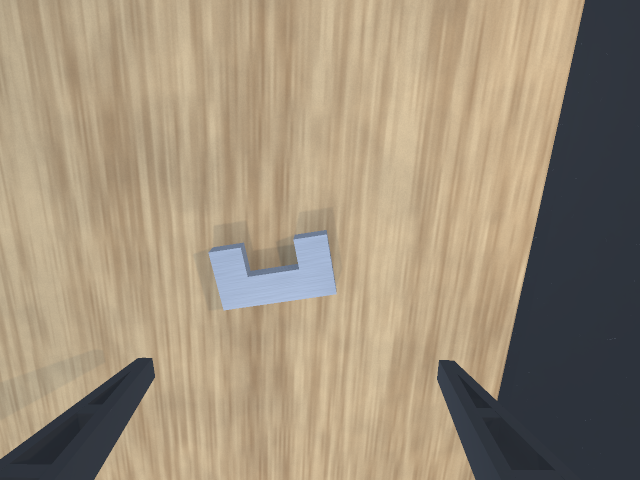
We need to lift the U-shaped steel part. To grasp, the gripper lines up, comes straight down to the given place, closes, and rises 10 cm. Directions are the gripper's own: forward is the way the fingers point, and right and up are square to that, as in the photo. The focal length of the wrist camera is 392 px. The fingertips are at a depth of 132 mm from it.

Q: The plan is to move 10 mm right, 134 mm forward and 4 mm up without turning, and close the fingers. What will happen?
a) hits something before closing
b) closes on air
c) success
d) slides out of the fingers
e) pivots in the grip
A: c

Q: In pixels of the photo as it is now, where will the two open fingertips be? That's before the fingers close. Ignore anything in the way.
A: (252, 238) and (397, 239)

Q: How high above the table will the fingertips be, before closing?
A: 6 mm

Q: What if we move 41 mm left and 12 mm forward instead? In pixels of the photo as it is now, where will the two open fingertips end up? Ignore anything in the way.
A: (56, 347) and (316, 349)

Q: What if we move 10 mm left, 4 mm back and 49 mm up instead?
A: (92, 230) and (422, 231)
